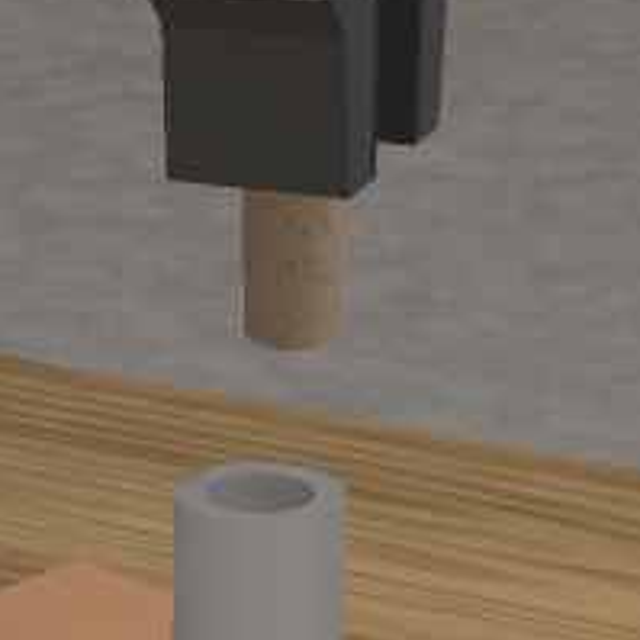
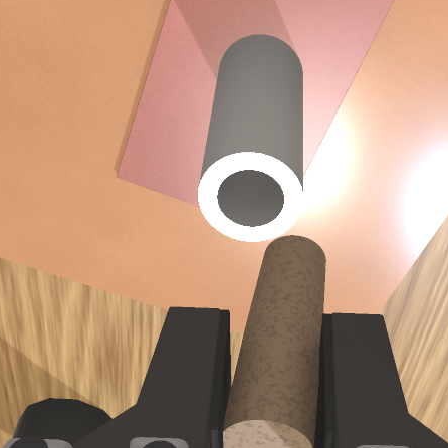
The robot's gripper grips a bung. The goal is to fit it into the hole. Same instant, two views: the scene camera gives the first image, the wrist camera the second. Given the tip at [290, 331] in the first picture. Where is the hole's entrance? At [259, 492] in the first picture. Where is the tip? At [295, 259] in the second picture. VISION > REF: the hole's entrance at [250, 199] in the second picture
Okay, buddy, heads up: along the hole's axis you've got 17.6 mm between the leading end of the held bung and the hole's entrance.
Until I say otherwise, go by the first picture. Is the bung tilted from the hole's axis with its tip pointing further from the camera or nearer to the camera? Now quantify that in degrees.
6 deg further
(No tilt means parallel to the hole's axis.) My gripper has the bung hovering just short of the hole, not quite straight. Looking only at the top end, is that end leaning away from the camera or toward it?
Toward the camera.
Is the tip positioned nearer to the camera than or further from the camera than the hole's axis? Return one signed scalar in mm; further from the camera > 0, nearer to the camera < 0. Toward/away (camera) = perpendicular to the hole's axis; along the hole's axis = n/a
8.0
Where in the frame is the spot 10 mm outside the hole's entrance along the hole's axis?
[261, 413]
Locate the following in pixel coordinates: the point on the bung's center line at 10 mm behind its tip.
[294, 253]
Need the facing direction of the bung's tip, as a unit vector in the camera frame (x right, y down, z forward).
[0.04, 0.88, 0.48]
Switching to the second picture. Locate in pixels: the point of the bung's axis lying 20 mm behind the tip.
[282, 343]
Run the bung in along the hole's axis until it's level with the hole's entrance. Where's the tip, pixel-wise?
[295, 202]
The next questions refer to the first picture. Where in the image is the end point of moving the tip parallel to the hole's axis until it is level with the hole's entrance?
[287, 469]
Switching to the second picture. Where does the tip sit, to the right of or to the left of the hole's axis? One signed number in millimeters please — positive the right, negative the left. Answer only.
8.6
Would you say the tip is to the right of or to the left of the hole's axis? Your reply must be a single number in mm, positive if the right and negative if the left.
8.6
